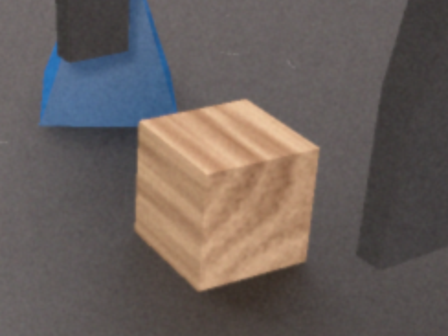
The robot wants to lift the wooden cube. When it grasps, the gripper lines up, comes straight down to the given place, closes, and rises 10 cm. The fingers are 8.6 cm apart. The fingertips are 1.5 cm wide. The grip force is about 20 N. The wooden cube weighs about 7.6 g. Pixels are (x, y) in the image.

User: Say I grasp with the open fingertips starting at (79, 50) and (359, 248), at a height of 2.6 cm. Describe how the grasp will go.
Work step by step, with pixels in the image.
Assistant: Way in: clear.
Between the pads: nothing. They close 0.3 cm short of it.
Answer: The fingers miss it, and close on air.
